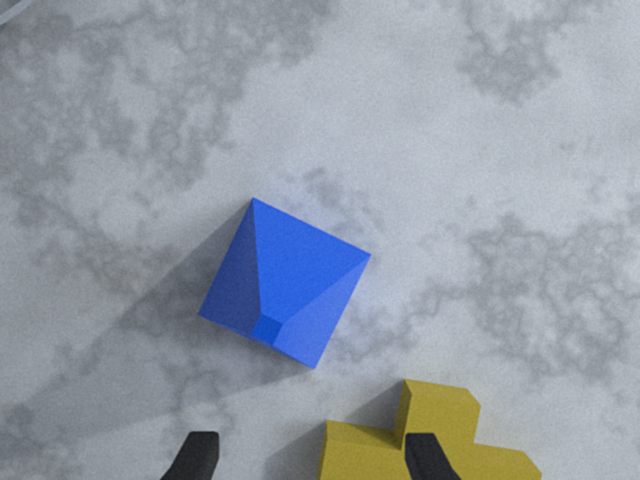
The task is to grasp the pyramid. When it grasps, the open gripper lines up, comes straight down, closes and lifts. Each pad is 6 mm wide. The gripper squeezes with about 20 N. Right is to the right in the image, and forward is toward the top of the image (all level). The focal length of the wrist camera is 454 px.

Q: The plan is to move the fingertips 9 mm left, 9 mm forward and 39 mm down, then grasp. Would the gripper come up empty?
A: Yes.

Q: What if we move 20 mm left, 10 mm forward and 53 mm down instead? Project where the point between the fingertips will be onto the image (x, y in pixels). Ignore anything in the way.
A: [263, 352]

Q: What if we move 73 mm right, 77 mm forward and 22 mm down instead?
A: [538, 181]

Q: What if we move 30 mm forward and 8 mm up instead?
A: [311, 352]

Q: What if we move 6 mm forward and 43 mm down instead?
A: [312, 372]

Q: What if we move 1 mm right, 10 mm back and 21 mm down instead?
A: [316, 442]

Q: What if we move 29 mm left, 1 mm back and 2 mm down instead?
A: [212, 445]
